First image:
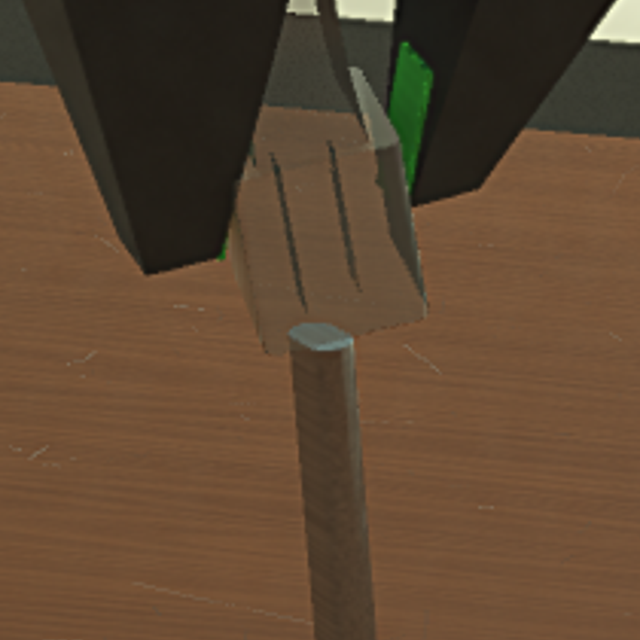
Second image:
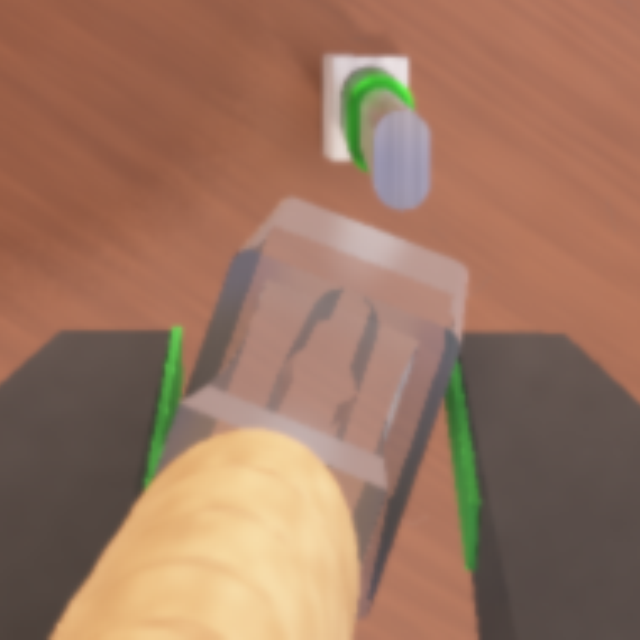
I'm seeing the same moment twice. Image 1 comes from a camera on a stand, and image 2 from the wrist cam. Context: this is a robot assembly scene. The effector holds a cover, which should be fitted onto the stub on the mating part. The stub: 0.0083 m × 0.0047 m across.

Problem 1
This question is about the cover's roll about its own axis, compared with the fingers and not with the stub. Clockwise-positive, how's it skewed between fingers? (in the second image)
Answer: +19°

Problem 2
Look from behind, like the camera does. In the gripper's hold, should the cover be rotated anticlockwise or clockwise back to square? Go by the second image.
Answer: It should be rotated anticlockwise by 19 degrees.

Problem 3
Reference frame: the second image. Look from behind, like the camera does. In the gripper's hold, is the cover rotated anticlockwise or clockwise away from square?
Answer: It's rotated clockwise by 19 degrees.

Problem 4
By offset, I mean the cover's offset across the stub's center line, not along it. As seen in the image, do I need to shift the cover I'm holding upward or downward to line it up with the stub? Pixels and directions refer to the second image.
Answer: upward

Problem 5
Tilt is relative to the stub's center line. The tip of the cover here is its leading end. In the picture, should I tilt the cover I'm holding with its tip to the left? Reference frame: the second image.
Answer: Yes

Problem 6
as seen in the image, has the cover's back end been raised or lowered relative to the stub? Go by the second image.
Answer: it's been lowered.

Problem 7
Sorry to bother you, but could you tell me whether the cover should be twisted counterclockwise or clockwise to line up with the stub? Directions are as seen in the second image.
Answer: Counterclockwise

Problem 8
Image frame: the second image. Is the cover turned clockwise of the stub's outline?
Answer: Yes.

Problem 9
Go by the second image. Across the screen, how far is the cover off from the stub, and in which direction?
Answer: 6 mm to the left
